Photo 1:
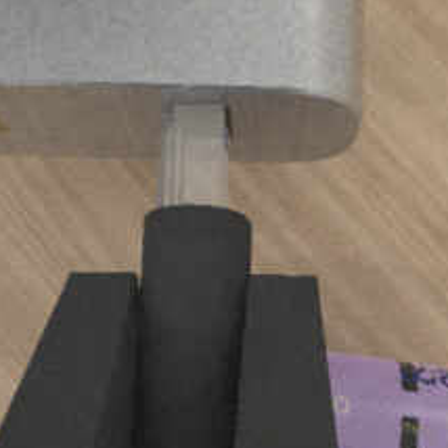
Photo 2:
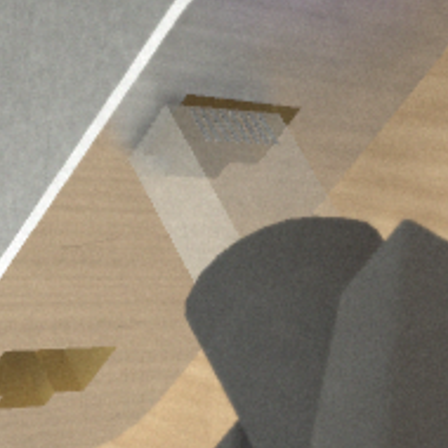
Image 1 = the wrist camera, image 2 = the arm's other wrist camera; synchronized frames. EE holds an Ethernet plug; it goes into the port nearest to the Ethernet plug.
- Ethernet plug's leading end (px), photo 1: (202, 118)
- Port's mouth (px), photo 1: (206, 122)
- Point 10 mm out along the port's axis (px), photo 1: (204, 189)
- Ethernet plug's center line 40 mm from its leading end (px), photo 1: (192, 401)
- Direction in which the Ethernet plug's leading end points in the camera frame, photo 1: [0.01, -0.98, 0.19]
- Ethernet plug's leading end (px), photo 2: (204, 134)
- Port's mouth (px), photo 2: (224, 131)
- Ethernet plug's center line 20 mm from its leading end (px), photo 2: (310, 321)
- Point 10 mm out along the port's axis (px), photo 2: (276, 220)
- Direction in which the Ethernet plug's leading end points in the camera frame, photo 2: [-0.50, -0.79, 0.36]
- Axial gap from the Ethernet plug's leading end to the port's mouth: 0 mm
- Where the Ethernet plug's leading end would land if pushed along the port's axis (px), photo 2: (203, 132)
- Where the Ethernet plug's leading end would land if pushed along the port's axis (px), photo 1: (202, 117)
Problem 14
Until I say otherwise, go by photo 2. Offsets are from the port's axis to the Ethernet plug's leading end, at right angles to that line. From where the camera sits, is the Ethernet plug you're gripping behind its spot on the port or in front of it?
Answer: In front
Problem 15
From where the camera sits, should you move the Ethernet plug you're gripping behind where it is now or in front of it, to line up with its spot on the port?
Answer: Behind
